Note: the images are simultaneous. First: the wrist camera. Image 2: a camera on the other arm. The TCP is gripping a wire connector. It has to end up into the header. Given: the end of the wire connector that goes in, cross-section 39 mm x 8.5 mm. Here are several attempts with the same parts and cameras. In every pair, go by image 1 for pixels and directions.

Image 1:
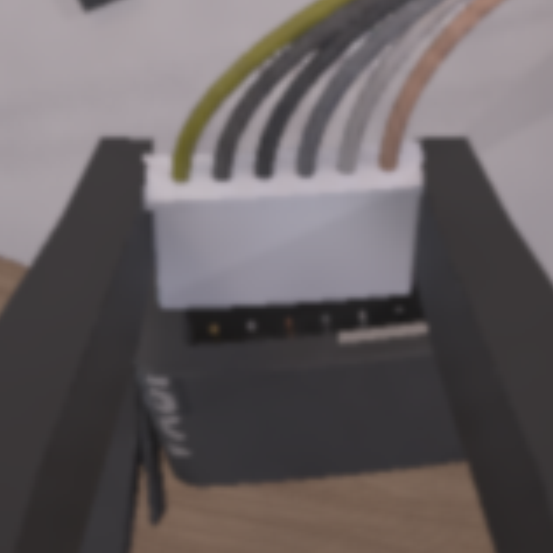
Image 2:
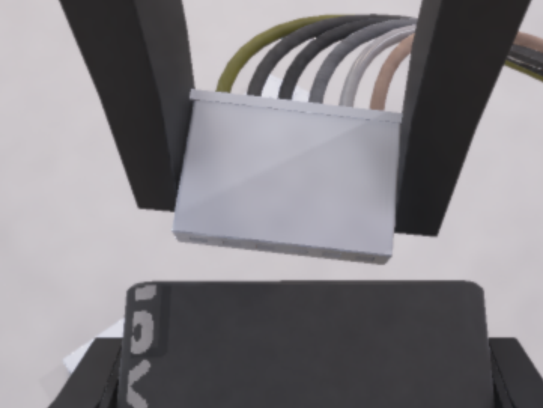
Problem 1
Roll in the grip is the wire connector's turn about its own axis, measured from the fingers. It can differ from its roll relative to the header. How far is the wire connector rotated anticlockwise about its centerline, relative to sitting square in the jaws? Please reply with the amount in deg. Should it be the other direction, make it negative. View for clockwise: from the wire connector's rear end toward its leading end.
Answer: 4
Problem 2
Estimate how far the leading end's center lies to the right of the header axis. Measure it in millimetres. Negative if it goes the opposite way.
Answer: -3
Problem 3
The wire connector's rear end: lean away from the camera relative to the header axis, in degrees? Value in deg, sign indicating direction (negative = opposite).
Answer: -2
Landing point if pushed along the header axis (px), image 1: (289, 311)

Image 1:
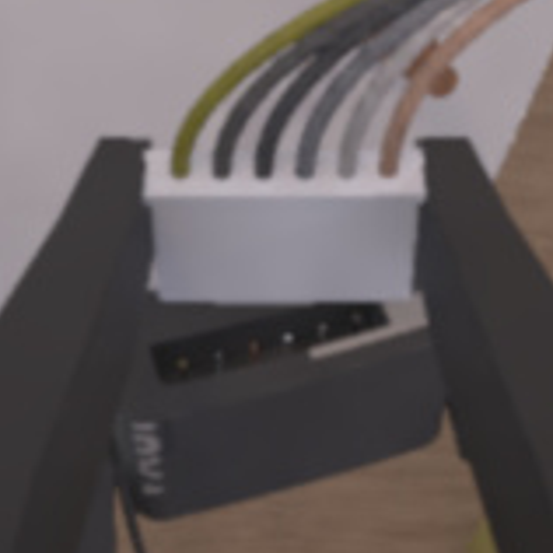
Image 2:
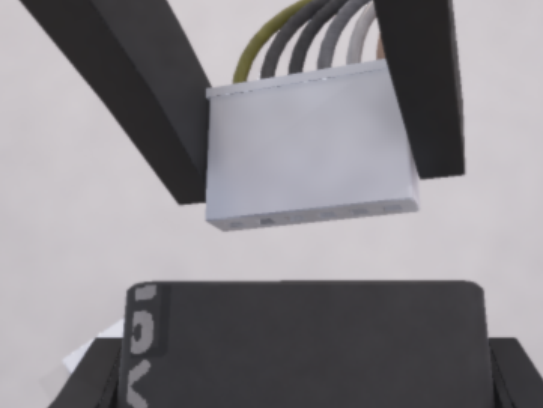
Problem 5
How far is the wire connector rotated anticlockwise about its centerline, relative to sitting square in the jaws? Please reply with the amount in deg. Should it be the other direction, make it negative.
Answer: 0
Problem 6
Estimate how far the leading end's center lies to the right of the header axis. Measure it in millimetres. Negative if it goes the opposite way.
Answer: 2
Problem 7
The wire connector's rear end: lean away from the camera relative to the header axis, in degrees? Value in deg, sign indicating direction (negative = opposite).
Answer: 0
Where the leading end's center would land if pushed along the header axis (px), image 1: (284, 329)
